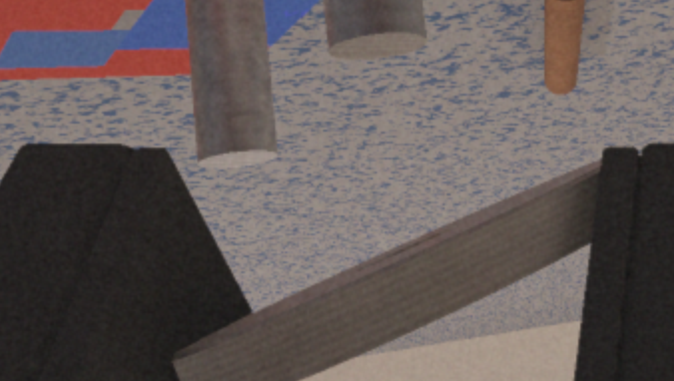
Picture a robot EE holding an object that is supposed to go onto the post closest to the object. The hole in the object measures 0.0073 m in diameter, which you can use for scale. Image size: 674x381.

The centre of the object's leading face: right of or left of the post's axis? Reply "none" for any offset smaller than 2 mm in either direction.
none
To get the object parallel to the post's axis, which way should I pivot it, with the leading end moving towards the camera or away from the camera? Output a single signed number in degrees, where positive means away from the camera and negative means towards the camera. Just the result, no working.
9.0
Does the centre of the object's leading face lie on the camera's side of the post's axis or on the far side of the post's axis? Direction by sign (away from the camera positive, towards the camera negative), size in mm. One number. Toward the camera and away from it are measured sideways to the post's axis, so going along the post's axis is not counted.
0
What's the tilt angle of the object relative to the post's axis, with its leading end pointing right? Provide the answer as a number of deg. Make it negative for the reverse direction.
-15.9
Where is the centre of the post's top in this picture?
(378, 46)
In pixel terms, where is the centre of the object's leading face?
(407, 248)
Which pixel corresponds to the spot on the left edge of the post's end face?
(328, 52)
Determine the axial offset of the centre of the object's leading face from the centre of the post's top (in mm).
15
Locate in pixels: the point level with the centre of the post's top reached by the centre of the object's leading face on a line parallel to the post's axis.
(384, 44)
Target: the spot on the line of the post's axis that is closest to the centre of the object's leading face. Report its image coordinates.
(401, 249)
